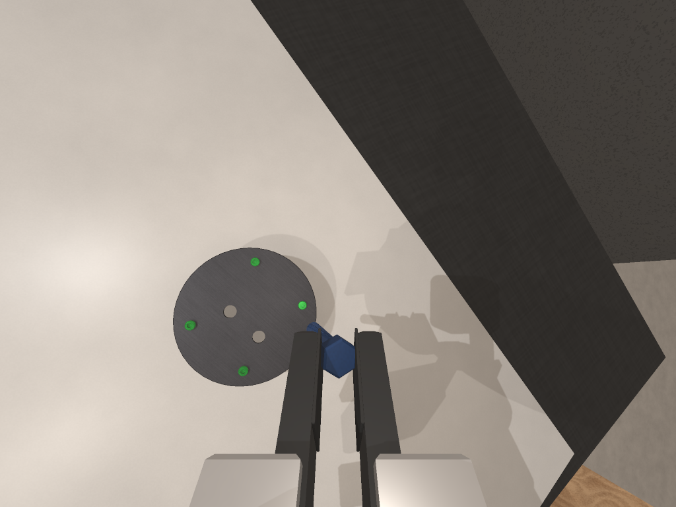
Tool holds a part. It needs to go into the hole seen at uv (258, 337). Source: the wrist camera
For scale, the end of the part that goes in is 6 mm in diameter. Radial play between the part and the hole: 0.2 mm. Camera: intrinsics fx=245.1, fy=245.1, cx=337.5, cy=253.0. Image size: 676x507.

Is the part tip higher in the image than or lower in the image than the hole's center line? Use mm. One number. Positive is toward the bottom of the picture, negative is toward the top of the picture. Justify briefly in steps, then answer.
Tip at (313, 329), hole at (258, 337)
Gap along the axis ≈ 33.8 mm
Pushed straight in, it lands at (304, 318)
Its miss has a component of 16.7 px toward the top of the picture
Scale that way ≈ 1.94 px/mm
Offset = 16.7 / 1.94 = 8.6 mm
=> -8.6

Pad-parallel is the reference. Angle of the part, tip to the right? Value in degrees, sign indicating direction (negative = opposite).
-18

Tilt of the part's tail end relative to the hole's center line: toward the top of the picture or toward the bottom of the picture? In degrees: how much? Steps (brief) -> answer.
Tip at (313, 329)
30 mm back along its center line: (334, 352)
If it were straight, that would be at (327, 346)
The difference has a component of 5.7 px toward the bottom of the picture
At about 3.54 px/mm, that's 5.7 / 3.54 = 1.6 mm
Its tail end leans asin(1.6 / 30) = 3° that way, so its tip points toward the top of the picture
=> down, 3°

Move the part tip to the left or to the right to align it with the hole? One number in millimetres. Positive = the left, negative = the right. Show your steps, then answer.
Tip at (313, 329), hole at (258, 337)
Gap along the axis ≈ 33.8 mm
Pushed straight in, it lands at (304, 318)
Its miss has a component of 45.3 px to the right
Scale that way ≈ 1.93 px/mm
Offset = 45.3 / 1.93 = 23.5 mm
=> 23.5

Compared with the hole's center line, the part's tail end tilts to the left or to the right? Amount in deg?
right, 4°

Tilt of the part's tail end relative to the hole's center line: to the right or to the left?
right
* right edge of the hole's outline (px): (265, 336)
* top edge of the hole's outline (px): (258, 330)
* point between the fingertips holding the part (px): (338, 347)
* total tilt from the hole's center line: 5°
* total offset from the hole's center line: 25.0 mm
